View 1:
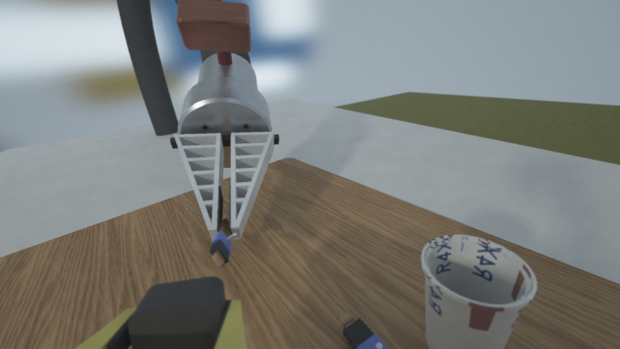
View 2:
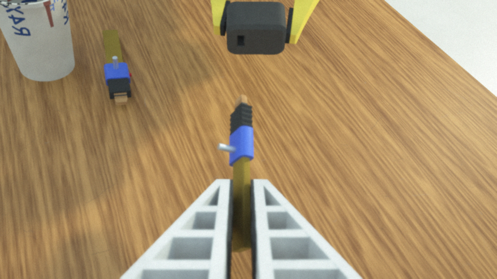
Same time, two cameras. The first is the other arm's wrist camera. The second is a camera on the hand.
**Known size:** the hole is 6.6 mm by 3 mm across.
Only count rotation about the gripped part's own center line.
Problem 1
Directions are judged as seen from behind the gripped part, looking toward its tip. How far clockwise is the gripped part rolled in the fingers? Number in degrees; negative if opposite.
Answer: +28
